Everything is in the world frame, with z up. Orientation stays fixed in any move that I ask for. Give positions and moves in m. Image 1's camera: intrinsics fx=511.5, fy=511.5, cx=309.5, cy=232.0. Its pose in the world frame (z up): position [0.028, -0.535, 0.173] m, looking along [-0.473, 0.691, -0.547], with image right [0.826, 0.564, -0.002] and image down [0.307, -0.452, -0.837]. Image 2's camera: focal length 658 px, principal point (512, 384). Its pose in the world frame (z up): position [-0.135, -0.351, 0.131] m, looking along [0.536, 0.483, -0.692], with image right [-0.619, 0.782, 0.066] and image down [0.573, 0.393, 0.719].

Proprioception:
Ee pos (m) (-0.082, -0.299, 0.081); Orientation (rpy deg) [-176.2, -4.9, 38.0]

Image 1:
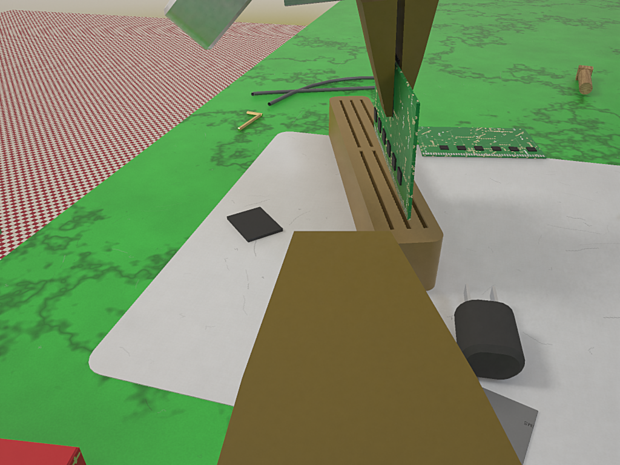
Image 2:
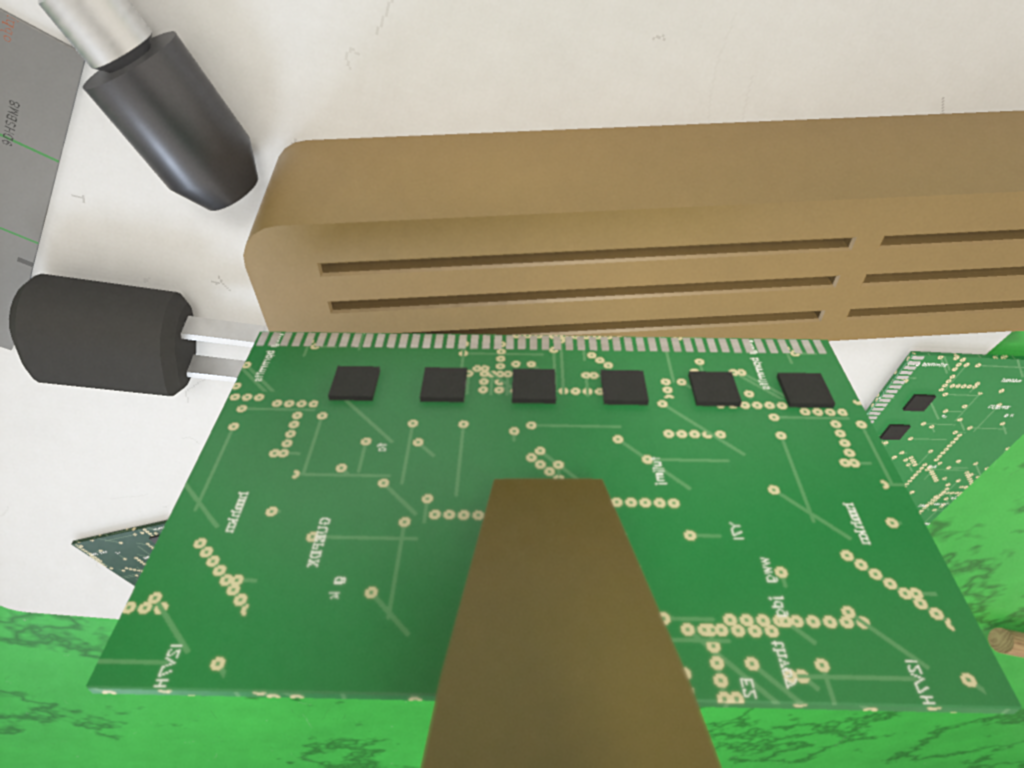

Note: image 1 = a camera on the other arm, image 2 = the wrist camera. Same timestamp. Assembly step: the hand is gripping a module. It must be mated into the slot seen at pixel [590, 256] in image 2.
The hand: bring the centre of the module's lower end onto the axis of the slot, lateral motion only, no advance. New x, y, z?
(-0.093, -0.294, 0.081)

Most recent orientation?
[-176.2, -4.9, 38.0]
